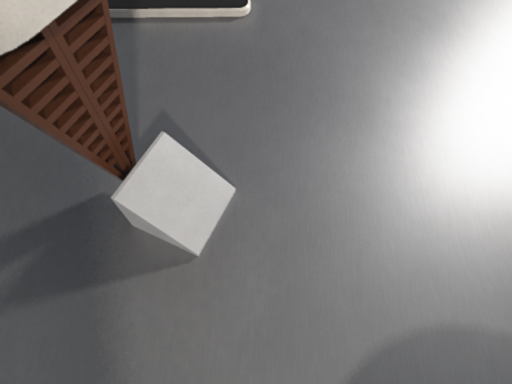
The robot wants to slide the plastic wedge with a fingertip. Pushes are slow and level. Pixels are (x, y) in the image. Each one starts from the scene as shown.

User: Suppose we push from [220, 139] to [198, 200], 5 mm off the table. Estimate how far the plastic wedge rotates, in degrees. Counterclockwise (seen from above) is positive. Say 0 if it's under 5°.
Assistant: -26

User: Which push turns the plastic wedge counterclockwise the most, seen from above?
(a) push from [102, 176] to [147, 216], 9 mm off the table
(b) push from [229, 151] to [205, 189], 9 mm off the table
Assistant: (a)

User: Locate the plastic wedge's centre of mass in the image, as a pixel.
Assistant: [172, 194]

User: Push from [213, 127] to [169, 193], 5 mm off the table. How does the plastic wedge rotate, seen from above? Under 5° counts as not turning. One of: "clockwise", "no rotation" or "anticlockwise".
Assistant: anticlockwise

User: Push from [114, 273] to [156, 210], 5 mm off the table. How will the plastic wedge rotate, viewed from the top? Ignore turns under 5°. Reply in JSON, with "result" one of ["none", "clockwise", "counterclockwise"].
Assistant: {"result": "clockwise"}

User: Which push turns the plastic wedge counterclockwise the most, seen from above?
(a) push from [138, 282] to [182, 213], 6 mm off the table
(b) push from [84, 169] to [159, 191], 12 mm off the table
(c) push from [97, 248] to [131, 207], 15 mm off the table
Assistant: (a)
